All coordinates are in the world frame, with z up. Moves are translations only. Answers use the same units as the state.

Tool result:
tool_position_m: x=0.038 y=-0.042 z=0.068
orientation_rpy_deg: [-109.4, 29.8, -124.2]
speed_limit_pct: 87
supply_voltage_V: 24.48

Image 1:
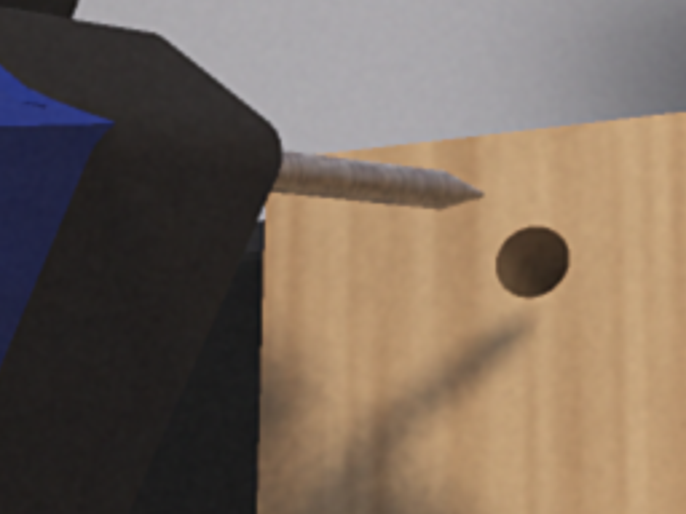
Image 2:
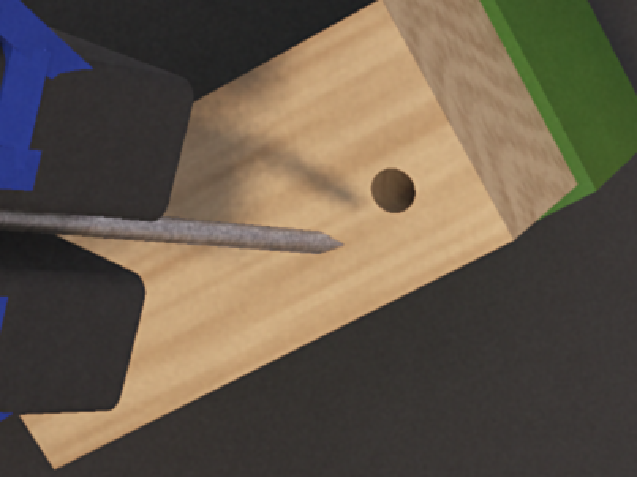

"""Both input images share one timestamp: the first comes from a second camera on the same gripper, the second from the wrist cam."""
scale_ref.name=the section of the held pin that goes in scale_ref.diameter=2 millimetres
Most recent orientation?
[-109.4, 29.8, -124.2]
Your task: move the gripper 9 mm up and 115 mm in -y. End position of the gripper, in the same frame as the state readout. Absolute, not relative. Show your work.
Now at x=0.038 y=-0.042 z=0.068
Move by x=0.000 y=-0.115 z=0.009
x: 0.038 + 0.000 = 0.038
y: -0.042 - 0.115 = -0.157
z: 0.068 + 0.009 = 0.077
=> x=0.038 y=-0.157 z=0.077
